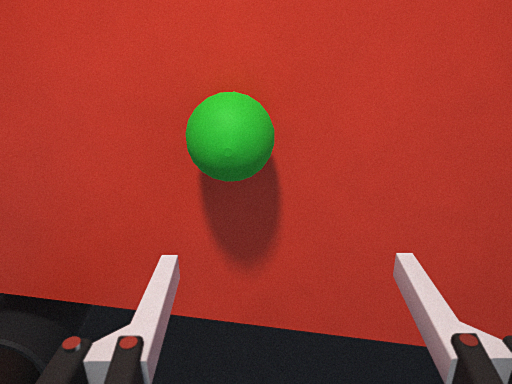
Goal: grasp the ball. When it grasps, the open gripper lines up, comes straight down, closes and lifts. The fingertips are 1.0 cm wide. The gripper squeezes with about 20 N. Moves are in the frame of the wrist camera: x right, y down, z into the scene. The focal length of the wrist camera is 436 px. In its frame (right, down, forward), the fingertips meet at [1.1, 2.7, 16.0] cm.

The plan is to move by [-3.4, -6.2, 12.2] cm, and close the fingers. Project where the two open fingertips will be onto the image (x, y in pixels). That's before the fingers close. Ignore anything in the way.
[159, 138] and [281, 137]

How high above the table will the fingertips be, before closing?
3.7 cm

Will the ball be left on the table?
No
